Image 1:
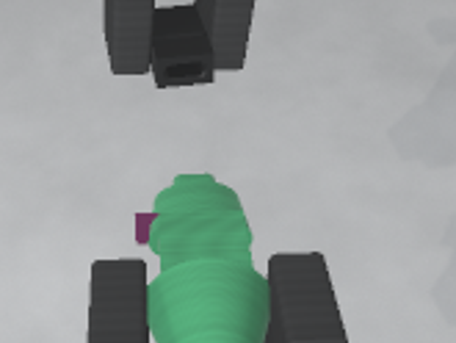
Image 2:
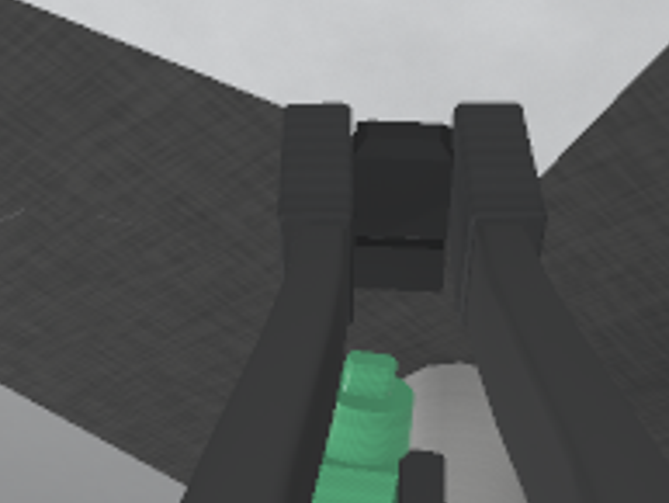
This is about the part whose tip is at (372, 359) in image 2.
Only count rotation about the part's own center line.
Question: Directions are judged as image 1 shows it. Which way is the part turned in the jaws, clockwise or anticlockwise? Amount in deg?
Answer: 0.0°
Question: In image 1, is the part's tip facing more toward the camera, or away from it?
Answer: Away
